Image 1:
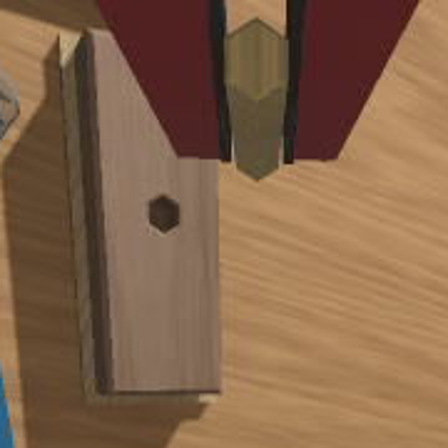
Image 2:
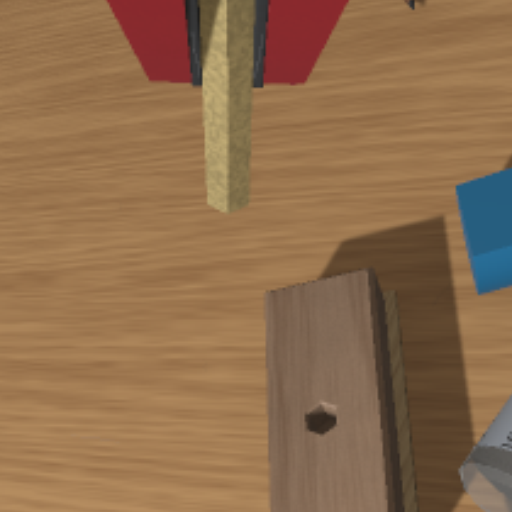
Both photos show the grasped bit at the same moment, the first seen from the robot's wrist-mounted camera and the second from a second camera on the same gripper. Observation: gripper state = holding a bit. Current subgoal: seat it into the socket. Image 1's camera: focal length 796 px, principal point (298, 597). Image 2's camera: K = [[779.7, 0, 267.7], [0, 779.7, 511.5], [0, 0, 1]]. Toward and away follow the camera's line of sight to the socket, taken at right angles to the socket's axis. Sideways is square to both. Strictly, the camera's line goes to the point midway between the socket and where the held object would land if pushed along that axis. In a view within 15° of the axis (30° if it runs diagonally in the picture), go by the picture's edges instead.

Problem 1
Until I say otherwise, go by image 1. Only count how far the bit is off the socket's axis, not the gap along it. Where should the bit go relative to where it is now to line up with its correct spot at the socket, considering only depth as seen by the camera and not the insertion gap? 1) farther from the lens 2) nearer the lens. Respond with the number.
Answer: 1
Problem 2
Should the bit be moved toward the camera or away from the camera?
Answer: away from the camera
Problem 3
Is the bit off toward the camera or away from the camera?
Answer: toward the camera
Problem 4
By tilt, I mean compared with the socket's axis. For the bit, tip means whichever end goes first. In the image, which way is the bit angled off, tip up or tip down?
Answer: Tip down
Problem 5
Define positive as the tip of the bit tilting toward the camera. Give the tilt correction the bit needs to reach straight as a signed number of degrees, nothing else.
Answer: 19.1
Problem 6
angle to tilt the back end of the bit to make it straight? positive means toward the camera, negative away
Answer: -19.1°
